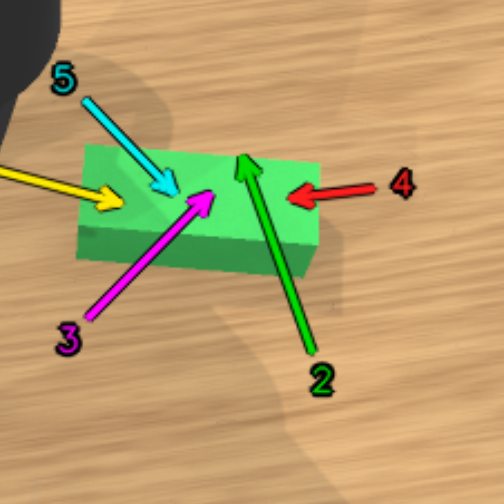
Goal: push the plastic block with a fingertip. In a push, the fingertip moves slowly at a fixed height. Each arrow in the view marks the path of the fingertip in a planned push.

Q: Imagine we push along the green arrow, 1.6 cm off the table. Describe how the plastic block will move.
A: It slides, and turns counterclockwise by about 50° (seen from above).

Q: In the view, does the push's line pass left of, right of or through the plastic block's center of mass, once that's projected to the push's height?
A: Right of it

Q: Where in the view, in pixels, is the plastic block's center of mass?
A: (195, 212)

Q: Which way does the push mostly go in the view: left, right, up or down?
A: up

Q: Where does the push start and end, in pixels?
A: From (312, 351) to (243, 158)
